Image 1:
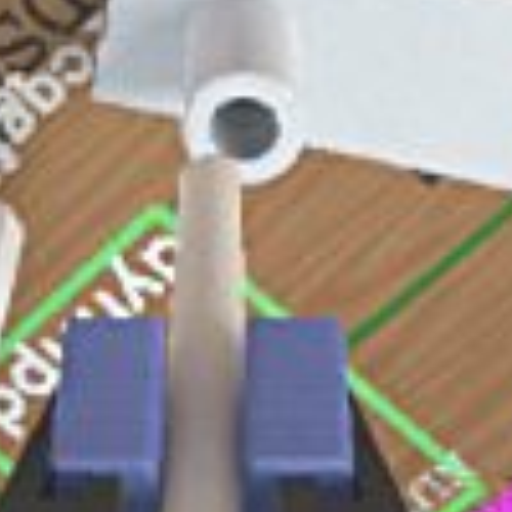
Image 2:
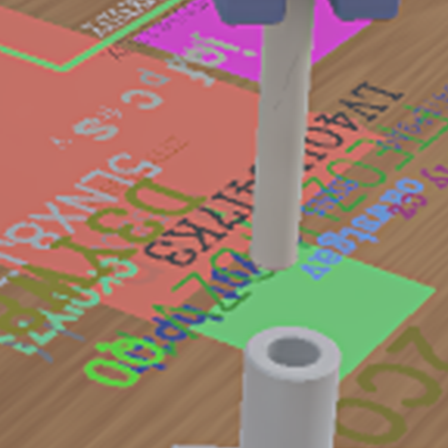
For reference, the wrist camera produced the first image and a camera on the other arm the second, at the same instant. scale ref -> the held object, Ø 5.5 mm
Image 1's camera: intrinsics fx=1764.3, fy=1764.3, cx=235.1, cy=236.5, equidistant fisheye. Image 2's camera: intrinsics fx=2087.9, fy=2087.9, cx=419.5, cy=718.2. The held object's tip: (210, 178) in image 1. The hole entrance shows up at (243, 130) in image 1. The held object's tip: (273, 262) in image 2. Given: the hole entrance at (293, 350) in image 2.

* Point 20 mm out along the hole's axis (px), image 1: (244, 231)
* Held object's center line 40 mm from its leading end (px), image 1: (203, 441)
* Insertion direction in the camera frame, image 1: [0.00, -0.48, 0.88]
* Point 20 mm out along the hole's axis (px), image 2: (303, 203)
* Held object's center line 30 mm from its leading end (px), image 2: (288, 19)
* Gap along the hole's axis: 11.9 mm
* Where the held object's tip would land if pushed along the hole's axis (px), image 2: (267, 348)
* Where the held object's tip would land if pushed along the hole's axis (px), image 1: (212, 121)
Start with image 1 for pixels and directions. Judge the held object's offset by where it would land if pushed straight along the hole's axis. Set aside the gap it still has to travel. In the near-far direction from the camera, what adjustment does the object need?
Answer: Move it farther from the camera.
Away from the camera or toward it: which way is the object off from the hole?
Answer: toward
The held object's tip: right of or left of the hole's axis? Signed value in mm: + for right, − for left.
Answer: -3.0
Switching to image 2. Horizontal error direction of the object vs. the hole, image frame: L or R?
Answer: L
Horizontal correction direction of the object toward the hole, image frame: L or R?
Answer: R
